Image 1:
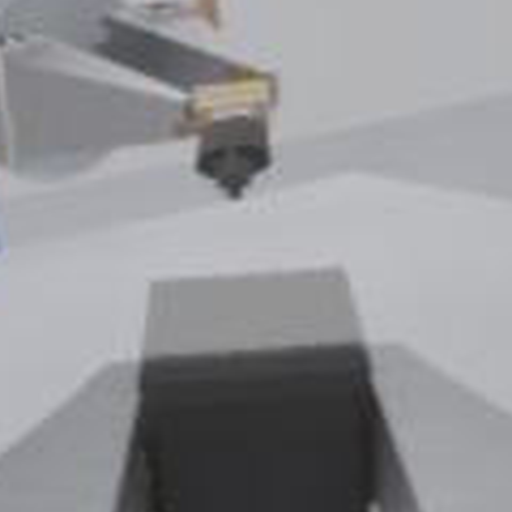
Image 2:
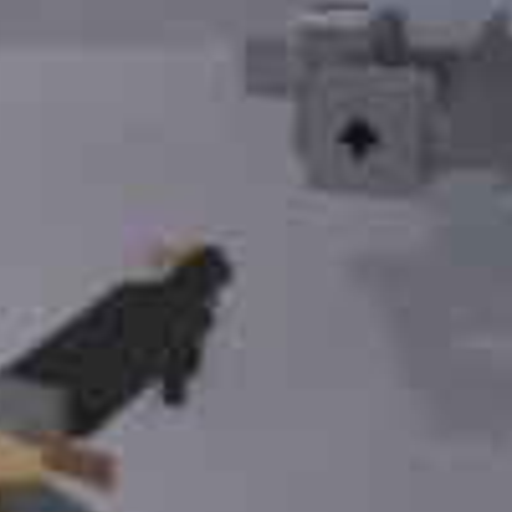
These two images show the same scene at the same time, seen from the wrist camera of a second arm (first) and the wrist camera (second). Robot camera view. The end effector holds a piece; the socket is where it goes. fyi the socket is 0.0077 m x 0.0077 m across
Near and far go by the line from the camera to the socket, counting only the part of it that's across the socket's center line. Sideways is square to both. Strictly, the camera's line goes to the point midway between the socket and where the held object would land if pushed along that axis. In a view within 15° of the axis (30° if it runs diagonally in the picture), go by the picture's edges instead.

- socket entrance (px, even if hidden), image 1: (253, 355)
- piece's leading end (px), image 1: (233, 185)
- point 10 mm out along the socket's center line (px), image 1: (250, 315)
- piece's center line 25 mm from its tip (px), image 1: (233, 152)
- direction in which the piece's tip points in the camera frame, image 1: [-0.02, 0.13, -0.99]
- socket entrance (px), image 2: (358, 137)
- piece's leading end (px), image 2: (216, 262)
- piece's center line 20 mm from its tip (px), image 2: (147, 320)
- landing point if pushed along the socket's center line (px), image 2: (364, 160)
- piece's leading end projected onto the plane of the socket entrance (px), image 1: (243, 385)
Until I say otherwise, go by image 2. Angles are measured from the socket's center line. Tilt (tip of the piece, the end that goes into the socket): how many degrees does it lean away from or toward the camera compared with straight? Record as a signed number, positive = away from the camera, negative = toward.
-3.4°
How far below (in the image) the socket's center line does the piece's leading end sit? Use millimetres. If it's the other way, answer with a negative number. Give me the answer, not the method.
4.1
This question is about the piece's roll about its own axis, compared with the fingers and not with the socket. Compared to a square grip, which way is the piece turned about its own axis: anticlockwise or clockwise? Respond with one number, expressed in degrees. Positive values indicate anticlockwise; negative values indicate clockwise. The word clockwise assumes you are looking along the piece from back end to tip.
1.9
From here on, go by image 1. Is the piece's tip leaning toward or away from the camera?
It's leaning toward the camera.
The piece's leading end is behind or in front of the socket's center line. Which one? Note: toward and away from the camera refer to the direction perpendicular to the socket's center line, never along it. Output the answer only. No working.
behind
